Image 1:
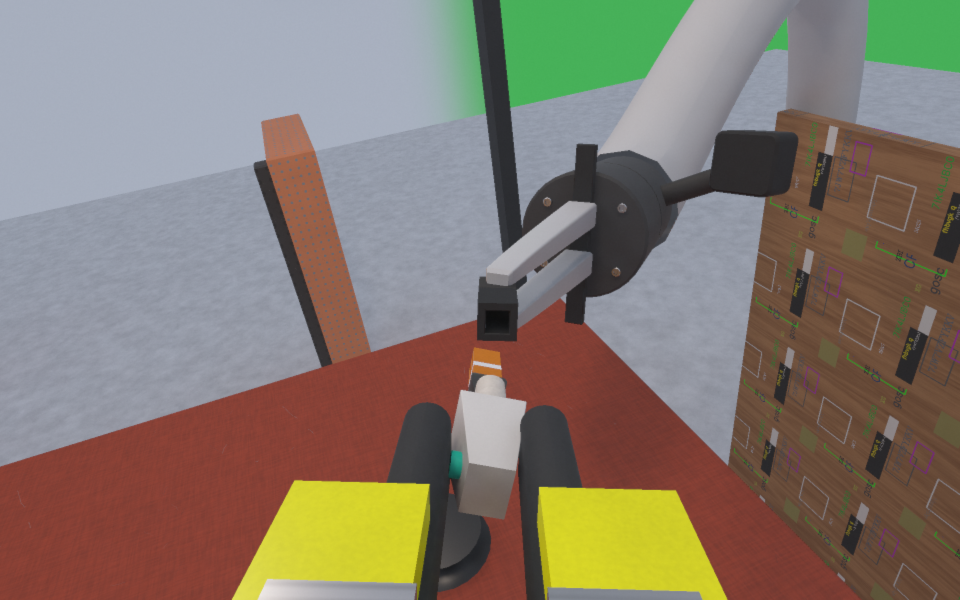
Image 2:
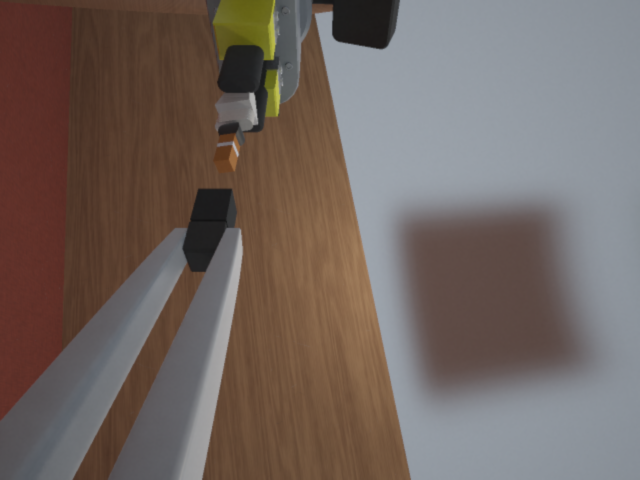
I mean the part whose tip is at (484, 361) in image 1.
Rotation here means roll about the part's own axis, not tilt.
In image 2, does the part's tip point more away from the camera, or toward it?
Toward

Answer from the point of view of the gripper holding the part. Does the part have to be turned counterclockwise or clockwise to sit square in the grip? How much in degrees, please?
Counterclockwise, 10 degrees

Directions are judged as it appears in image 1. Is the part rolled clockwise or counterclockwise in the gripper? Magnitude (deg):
Clockwise, 10 degrees
